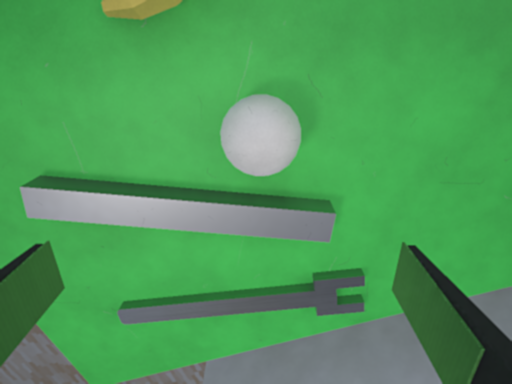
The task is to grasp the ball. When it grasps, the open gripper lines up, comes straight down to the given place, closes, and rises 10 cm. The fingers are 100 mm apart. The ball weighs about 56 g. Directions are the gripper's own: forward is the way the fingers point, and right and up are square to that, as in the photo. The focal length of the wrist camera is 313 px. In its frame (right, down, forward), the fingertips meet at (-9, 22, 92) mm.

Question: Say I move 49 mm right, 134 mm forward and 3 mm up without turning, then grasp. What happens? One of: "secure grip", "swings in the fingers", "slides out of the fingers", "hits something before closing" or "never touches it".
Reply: hits something before closing
